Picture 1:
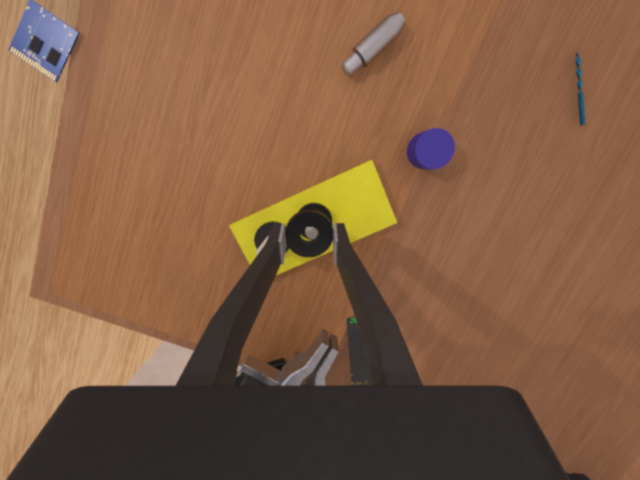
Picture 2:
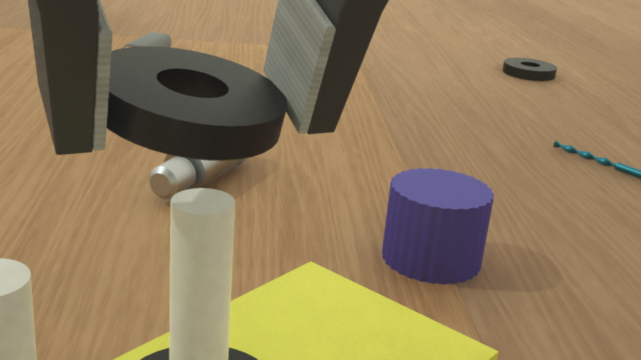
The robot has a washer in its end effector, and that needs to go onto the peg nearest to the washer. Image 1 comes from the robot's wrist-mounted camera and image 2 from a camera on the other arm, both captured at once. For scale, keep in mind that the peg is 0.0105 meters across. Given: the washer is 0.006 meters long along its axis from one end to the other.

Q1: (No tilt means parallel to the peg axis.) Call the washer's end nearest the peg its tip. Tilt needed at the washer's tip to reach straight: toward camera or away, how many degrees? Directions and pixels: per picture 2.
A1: Toward, 5°
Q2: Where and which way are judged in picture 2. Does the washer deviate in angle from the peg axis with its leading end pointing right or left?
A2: Left
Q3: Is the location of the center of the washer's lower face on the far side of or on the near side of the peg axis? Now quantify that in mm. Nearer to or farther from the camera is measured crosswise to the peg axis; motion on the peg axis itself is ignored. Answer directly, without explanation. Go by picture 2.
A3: Far side, 1.8 mm
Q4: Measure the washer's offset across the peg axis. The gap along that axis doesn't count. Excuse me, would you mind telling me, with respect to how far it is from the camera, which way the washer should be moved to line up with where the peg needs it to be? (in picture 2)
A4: Nearer the camera
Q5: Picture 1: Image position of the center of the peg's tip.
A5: (312, 231)
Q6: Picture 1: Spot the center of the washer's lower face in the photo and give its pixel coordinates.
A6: (308, 232)
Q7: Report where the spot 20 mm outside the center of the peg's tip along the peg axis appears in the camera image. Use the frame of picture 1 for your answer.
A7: (312, 238)
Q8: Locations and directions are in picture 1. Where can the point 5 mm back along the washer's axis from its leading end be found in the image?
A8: (309, 235)
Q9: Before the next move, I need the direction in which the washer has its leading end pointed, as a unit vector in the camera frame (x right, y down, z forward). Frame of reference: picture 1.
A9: [-0.12, -0.36, 0.93]
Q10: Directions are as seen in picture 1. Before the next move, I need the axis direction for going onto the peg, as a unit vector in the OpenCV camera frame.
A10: [0.00, -0.23, 0.97]
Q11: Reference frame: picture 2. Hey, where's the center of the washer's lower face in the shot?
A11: (186, 116)
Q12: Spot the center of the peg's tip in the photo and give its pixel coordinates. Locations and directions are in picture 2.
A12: (203, 200)
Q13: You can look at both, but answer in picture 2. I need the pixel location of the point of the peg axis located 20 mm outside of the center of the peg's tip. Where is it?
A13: (206, 83)
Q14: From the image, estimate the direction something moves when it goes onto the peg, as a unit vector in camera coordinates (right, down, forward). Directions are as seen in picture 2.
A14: [-0.08, 0.92, 0.39]
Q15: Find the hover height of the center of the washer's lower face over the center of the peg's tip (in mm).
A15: 14.0 mm
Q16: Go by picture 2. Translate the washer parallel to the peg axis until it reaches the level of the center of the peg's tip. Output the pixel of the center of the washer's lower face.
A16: (185, 196)
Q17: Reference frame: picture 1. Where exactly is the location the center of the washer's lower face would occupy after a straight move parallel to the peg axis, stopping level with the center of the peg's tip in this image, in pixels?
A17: (309, 228)
